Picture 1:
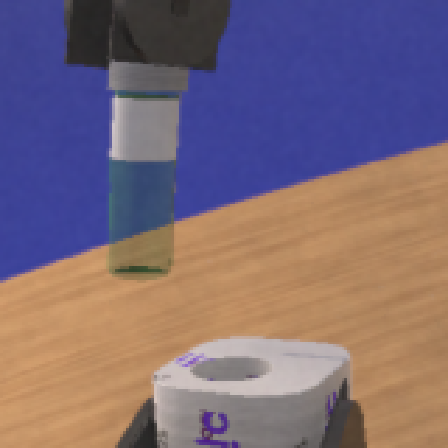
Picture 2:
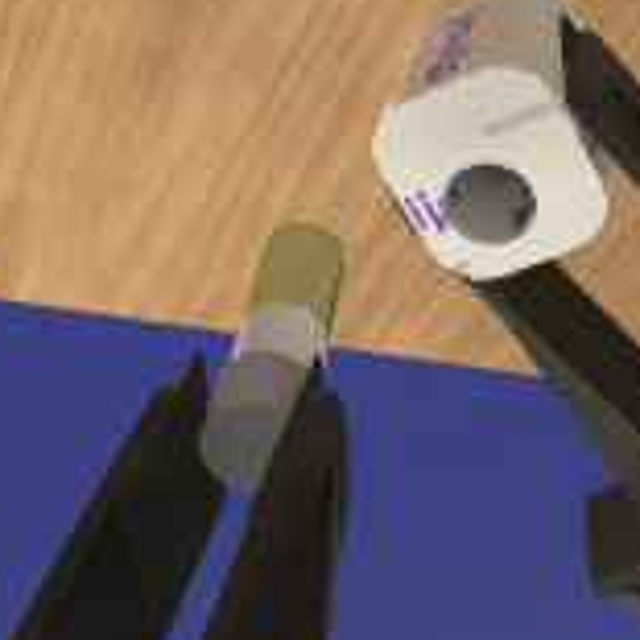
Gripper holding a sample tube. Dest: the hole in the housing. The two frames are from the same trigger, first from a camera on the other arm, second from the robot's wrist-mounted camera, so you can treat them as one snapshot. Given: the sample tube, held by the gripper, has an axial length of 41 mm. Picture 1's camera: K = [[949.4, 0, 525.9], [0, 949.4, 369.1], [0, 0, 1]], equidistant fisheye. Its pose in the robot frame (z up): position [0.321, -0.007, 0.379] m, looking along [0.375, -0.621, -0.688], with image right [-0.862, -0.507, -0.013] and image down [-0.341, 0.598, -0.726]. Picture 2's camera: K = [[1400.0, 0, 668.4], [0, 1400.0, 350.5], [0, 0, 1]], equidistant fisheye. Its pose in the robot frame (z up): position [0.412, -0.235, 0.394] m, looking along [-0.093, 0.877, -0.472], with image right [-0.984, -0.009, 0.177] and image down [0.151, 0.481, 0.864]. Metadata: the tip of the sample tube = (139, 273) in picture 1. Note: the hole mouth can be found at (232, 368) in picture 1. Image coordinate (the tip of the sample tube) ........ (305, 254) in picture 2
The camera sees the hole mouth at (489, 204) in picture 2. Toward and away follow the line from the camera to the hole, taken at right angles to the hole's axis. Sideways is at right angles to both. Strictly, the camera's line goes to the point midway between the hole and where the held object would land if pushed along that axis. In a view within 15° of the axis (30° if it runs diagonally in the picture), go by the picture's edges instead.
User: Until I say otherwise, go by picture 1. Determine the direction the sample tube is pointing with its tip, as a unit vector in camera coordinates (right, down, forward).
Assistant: [-0.13, 0.94, 0.32]
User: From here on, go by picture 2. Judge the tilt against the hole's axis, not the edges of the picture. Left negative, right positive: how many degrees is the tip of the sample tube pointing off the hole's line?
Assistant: -4.6°
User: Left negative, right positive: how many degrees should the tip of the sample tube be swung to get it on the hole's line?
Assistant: 4.6°
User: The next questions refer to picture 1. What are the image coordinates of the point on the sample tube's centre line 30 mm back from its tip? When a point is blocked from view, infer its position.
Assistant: (147, 98)
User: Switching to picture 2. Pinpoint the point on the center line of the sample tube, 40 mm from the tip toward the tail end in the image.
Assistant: (258, 442)
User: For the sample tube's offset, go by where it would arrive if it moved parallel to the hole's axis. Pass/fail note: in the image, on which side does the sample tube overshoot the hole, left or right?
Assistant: Left
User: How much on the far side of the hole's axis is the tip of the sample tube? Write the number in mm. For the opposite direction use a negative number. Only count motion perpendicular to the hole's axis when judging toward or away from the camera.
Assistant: 9.0
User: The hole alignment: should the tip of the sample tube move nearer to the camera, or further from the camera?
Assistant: nearer
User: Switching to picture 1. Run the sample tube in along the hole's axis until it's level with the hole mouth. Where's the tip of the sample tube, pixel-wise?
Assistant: (143, 343)
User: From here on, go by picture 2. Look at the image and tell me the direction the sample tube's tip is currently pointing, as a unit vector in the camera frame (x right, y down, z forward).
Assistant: [-0.08, -0.58, 0.81]
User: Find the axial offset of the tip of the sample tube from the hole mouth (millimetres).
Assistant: 12.5 mm
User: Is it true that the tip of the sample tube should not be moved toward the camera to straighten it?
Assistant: No
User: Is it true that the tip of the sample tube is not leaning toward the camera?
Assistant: Yes
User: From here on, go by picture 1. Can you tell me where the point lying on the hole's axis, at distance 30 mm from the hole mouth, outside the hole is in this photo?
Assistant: (228, 178)
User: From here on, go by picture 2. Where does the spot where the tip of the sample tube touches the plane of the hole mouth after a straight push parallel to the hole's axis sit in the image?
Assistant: (325, 207)
